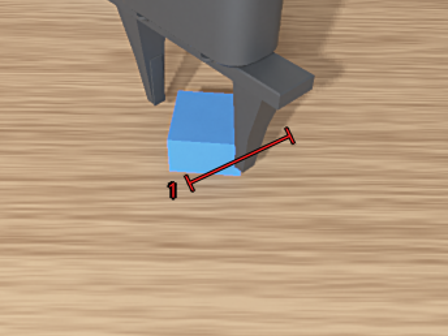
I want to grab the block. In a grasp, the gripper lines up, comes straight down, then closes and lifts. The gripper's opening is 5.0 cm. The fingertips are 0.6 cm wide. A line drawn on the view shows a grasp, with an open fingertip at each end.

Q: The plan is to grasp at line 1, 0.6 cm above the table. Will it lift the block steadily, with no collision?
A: No.
